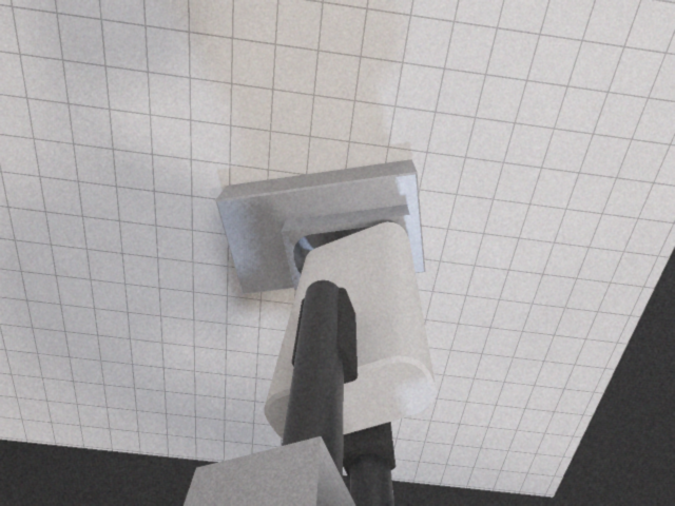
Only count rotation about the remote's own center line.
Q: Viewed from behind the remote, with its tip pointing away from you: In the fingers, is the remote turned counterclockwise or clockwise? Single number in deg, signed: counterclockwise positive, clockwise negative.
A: 4

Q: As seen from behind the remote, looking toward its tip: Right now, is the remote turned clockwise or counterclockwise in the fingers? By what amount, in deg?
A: counterclockwise, 4 deg

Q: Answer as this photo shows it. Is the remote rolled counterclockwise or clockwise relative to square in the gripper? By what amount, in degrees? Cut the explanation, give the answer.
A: counterclockwise, 4 deg
